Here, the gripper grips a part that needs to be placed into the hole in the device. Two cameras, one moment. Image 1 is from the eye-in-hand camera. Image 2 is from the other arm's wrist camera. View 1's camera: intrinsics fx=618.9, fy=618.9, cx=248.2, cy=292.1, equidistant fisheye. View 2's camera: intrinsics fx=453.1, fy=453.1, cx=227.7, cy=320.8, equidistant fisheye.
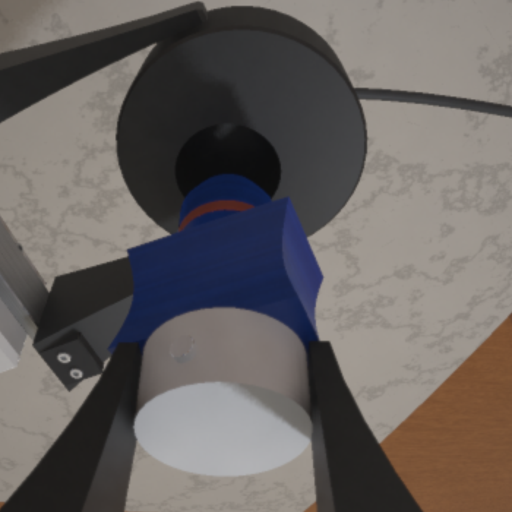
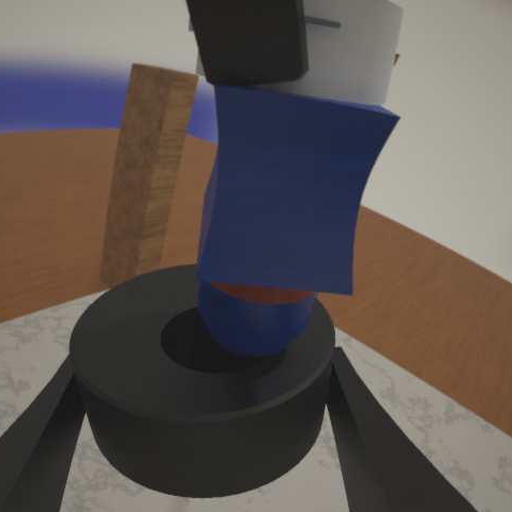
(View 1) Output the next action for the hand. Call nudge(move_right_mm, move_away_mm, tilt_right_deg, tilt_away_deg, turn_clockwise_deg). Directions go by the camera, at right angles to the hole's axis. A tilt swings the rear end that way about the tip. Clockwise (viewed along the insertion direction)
nudge(-0.6, -7.8, -1, -8, 0)
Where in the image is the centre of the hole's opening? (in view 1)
[227, 172]
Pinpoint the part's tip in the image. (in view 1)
[228, 202]
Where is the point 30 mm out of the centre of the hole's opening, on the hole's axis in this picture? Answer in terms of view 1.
[224, 228]
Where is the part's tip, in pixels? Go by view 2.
[249, 329]
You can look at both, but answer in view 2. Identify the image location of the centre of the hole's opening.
[219, 334]
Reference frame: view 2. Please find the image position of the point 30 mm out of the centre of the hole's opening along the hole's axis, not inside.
[216, 221]
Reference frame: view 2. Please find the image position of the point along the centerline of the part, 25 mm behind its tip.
[266, 236]
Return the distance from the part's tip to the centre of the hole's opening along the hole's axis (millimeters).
3.2
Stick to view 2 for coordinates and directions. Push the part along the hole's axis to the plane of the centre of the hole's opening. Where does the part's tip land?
[249, 340]
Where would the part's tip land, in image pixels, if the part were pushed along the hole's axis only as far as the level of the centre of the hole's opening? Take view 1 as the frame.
[228, 197]
